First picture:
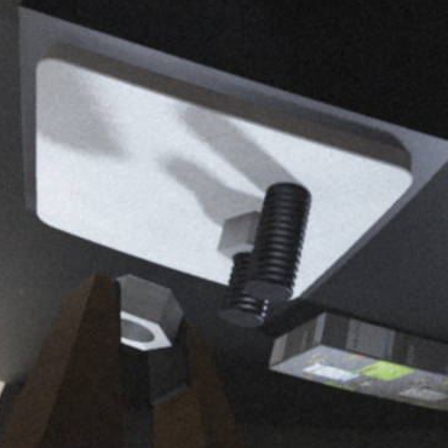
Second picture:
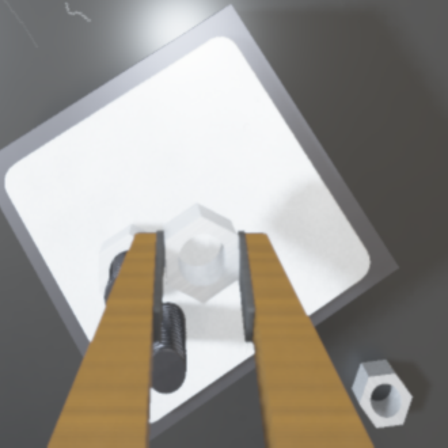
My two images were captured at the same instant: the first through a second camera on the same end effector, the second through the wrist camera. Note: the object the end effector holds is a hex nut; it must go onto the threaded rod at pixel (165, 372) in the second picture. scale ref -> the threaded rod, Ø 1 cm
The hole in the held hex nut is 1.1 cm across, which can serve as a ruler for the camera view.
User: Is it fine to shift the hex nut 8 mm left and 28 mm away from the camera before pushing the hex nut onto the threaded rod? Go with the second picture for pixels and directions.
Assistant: Not yet. Tilt the hex nut's rear end 5 degrees left and 4 degrees towards the camera, pivoting on its leading end. Then make that move, and slide it straight on.
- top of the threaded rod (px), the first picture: x=267, y=292
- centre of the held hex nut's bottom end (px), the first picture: x=142, y=296
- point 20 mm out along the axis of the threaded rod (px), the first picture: x=242, y=391
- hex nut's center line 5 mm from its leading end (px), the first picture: x=135, y=316
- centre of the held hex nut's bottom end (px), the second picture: x=197, y=242
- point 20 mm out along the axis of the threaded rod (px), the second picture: x=163, y=437
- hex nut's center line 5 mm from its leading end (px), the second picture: x=200, y=252
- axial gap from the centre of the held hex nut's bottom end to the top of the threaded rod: 1 mm
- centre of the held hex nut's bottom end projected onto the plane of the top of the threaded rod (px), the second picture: x=197, y=240
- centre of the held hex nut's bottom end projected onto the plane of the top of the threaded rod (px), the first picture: x=144, y=292
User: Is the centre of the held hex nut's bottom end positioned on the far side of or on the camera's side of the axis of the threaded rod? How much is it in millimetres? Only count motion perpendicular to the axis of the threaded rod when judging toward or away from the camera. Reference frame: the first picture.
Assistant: far side, 17 mm
